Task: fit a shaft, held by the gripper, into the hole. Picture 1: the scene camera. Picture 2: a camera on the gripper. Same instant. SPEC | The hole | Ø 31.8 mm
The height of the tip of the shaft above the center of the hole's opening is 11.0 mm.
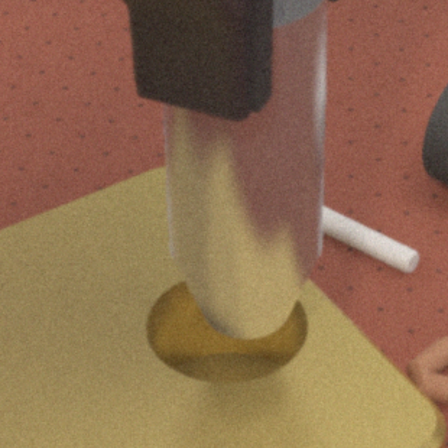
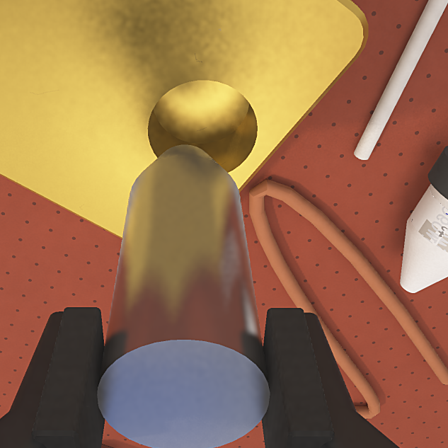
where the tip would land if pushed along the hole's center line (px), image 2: [184, 151]
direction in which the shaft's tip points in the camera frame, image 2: [-0.01, -0.52, 0.86]
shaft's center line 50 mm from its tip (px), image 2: [184, 297]
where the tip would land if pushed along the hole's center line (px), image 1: [246, 351]
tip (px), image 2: [184, 170]
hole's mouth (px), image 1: [227, 325]
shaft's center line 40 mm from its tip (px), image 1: [244, 142]
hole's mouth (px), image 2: [202, 132]

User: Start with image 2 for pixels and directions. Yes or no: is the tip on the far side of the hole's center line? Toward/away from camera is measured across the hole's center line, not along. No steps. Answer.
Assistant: yes

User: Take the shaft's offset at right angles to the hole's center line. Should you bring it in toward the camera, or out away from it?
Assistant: In toward the camera
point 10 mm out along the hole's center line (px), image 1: [226, 287]
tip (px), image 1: [246, 309]
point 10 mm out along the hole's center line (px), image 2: [203, 148]
